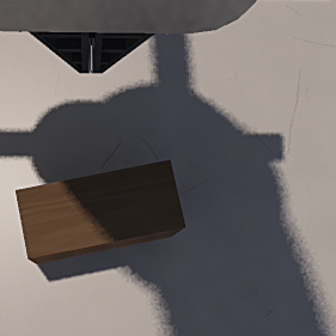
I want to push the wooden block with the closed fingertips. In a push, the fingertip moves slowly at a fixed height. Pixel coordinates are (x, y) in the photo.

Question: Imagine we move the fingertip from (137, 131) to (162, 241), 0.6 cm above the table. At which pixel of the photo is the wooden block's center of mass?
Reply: (98, 215)

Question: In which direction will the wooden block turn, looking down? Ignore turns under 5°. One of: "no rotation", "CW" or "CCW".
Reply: CW
